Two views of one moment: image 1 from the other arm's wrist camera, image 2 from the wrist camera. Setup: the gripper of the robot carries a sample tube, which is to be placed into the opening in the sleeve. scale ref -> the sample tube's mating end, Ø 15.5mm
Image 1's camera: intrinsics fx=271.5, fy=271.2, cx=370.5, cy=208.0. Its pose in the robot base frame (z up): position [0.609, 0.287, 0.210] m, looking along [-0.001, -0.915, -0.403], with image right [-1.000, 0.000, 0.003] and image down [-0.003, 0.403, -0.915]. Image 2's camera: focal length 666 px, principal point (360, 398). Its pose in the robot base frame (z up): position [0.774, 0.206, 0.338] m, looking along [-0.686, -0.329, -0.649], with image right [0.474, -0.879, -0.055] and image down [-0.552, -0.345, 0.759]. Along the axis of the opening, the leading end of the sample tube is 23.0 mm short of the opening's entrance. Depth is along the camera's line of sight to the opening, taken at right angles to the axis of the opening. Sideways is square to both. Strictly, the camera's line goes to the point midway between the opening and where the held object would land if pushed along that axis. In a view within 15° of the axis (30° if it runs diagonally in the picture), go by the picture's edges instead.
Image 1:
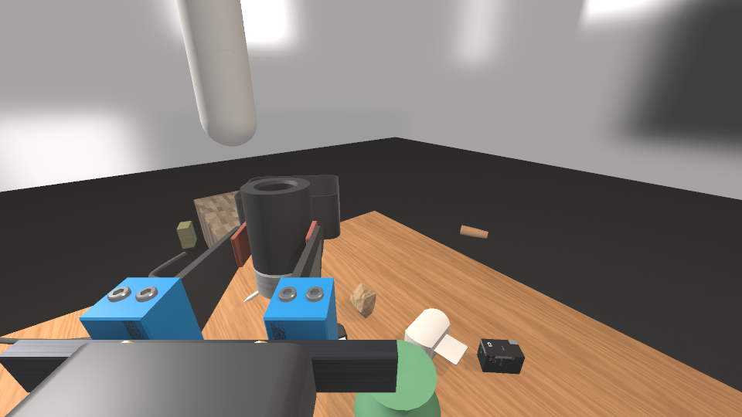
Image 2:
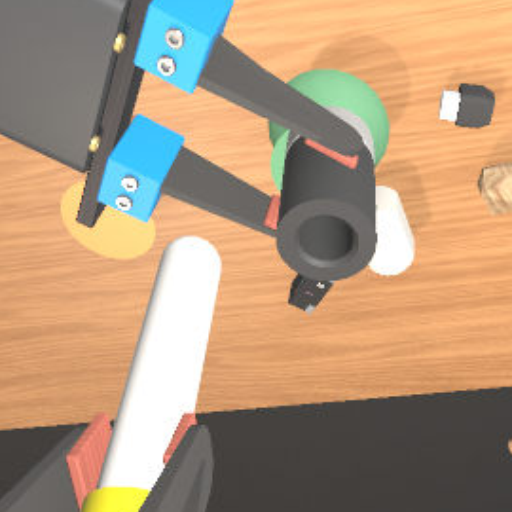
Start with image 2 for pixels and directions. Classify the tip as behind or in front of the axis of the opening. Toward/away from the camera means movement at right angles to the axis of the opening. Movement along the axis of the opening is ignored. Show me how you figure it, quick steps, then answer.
Image 2: tip at (195, 247), opening at (326, 242)
Image 1: tip at (234, 145), opening at (276, 185)
Let g be the gap along the axis, d the offset away from image 2's camera, and s the offset to the right in image 2
s ≈ -36.7 mm
In image 2 it looks 3.3 mm out along the axis: 0.62 g + 0.78 d + 0.11 s = 3.3
In image 1 it looks 13.4 mm out along the axis: 0.97 g - 0.02 d + 0.24 s = 13.4
Solving: g = 22.7 mm, d = -8.7 mm
=> in front
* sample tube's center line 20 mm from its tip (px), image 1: (222, 75)
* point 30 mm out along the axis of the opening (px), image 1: (268, 118)
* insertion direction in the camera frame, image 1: [0.00, 0.94, 0.34]
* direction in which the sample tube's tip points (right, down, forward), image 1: [0.00, 0.94, 0.34]
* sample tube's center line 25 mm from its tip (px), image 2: (180, 312)
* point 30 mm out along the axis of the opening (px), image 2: (323, 309)
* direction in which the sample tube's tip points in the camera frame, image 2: [-0.01, -0.78, 0.63]
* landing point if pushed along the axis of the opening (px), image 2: (207, 197)
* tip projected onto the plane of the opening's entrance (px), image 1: (245, 213)
